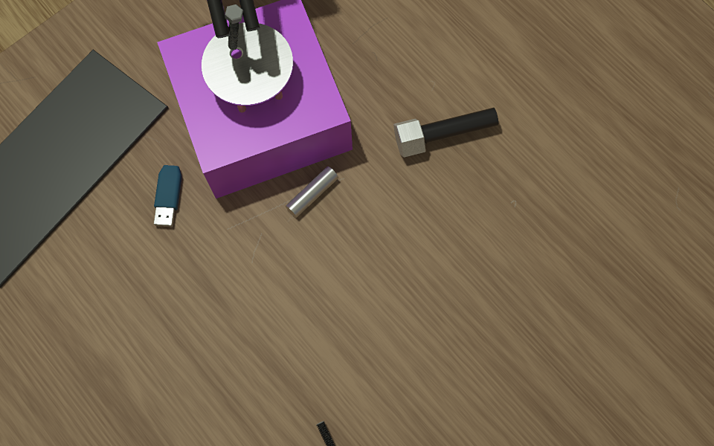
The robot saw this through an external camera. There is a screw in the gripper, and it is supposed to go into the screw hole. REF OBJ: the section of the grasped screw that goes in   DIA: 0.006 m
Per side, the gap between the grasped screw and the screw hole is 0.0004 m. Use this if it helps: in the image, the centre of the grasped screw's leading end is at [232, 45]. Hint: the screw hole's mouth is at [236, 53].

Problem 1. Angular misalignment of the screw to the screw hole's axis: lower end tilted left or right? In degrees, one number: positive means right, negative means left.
-9.2

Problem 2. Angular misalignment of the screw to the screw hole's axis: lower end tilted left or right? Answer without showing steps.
Left
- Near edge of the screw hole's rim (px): [237, 57]
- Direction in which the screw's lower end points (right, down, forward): [-0.15, 0.30, 0.94]
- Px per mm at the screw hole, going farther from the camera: 1.4
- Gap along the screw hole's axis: 11 mm
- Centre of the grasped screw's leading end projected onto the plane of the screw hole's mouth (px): [235, 54]
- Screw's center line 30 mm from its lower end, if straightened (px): [225, 20]
